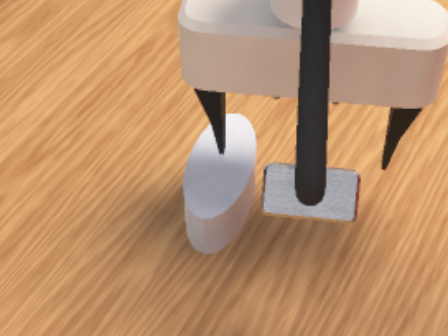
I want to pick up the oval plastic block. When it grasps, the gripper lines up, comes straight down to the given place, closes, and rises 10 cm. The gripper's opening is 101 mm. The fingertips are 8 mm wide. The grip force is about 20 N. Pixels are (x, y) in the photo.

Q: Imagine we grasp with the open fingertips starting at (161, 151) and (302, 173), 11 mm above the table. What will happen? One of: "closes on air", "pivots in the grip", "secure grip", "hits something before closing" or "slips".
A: secure grip
